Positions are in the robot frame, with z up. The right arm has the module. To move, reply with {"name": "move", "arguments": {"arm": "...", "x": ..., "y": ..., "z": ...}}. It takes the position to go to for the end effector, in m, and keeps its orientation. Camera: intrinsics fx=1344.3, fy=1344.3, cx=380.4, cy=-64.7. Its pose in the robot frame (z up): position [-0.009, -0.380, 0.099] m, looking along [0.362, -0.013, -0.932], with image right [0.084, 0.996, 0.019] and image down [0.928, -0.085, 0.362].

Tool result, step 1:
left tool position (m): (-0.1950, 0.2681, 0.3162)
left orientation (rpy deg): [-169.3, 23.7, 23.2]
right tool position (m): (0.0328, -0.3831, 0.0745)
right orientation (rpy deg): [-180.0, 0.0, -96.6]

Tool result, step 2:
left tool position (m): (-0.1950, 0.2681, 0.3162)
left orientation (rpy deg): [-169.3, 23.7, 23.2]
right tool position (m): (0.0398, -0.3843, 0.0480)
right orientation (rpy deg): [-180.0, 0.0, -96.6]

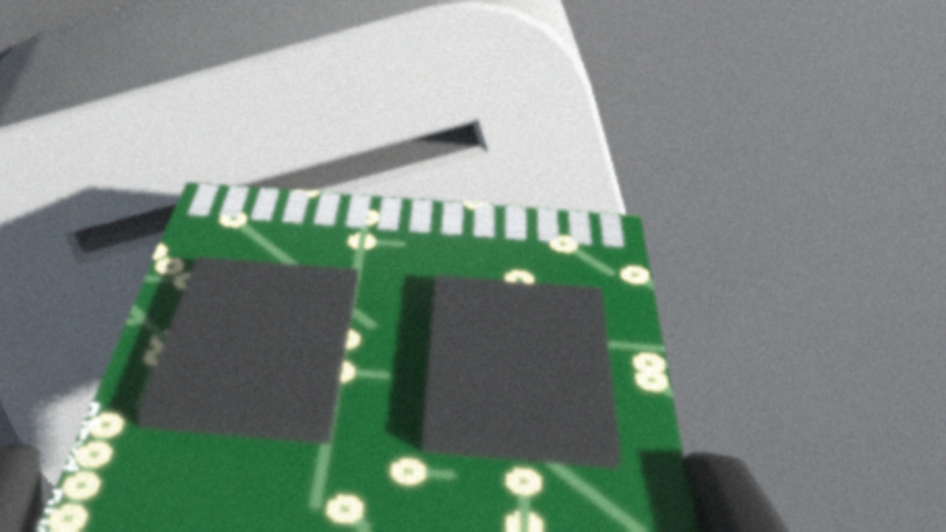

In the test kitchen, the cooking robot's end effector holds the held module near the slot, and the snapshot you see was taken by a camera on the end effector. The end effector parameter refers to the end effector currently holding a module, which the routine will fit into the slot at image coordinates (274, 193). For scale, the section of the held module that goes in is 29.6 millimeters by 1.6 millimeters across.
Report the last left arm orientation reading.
[-169.3, 23.7, 23.2]

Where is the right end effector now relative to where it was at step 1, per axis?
(0.0070, -0.0012, -0.0265)

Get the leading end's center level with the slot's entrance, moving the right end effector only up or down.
{"name": "move", "arguments": {"arm": "right", "x": 0.0398, "y": -0.3843, "z": 0.0407}}

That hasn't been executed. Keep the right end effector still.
{"name": "move", "arguments": {"arm": "right", "x": 0.0398, "y": -0.3843, "z": 0.0480}}
